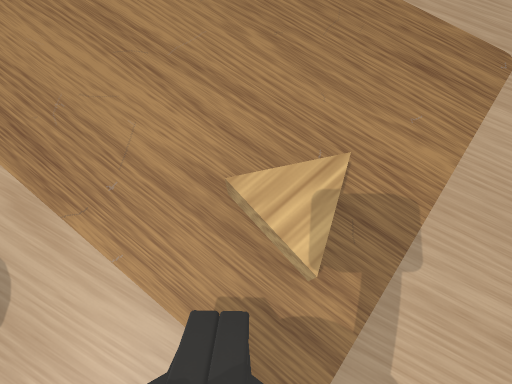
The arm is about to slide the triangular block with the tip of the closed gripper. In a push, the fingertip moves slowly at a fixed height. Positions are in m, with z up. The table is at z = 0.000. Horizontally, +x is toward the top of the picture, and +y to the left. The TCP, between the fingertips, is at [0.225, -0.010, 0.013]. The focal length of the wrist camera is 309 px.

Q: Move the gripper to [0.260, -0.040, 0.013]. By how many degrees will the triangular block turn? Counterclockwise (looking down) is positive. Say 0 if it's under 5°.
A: 32

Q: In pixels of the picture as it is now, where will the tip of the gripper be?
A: [305, 241]

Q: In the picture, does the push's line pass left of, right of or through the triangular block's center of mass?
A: Right of it
